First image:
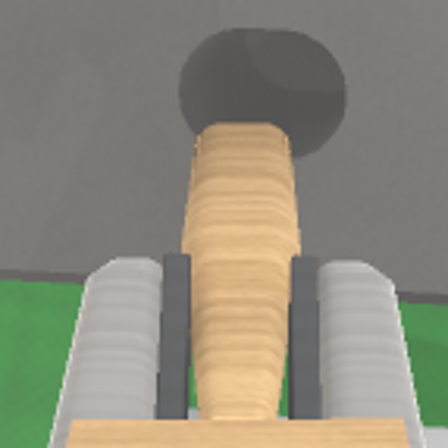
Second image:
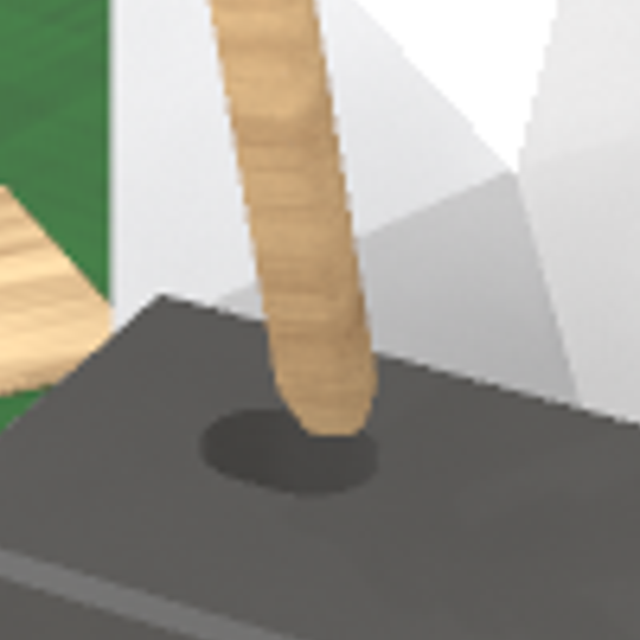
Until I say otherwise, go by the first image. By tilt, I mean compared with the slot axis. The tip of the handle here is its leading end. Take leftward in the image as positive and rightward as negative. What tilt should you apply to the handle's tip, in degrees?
-10°
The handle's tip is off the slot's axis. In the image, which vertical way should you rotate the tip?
Up
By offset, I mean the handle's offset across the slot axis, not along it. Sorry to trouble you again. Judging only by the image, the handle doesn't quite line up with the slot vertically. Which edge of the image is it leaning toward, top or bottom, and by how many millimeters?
Bottom, 4.8 mm
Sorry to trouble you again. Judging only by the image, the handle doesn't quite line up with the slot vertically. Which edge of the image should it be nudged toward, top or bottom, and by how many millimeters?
Top, 4.8 mm
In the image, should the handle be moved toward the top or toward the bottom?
Top
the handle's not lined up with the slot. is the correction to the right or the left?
to the right
